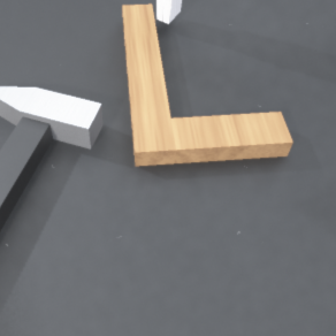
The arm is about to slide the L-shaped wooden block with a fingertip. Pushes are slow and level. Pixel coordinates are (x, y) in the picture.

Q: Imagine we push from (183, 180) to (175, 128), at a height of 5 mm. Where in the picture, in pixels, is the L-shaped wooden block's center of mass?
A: (169, 92)

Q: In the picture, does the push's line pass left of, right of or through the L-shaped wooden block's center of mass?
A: Through it

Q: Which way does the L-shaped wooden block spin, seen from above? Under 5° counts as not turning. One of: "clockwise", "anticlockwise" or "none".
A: none
